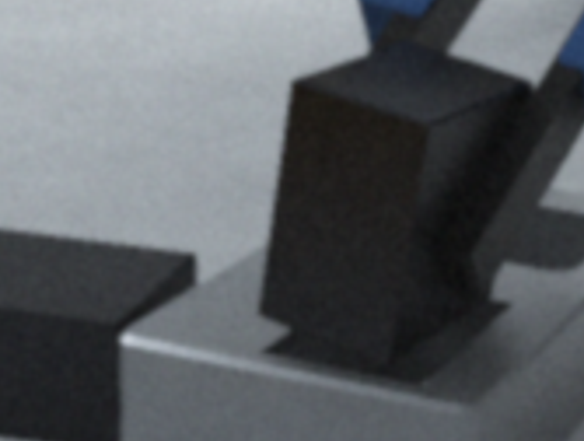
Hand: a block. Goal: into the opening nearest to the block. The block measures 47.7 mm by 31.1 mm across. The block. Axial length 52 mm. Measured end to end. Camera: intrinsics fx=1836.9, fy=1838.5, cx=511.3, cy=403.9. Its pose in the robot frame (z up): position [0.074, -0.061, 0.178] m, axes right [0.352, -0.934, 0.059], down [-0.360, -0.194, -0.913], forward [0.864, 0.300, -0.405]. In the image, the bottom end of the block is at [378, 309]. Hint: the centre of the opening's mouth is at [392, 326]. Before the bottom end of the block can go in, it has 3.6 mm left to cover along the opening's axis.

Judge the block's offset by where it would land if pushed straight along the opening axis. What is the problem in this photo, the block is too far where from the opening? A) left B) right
A
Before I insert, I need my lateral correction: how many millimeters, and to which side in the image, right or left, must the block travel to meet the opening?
3 mm, right
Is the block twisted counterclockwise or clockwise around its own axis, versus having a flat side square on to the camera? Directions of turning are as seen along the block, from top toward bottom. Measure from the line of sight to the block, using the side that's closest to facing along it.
clockwise
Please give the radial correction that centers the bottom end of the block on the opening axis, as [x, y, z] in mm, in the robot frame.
[0.8, -3.1, 0.0]
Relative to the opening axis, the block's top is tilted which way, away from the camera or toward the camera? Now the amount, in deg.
3° toward
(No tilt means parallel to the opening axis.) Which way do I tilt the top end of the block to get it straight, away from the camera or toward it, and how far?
Away from the camera, 3 degrees
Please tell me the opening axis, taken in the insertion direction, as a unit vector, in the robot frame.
[0.00, 0.00, -1.00]
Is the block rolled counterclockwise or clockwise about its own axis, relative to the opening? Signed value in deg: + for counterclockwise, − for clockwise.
-5
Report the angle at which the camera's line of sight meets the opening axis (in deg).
68
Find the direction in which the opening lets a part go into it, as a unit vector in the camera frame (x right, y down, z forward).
[-0.06, 0.91, 0.40]
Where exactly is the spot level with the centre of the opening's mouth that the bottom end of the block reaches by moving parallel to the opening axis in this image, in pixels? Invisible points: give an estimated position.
[377, 325]
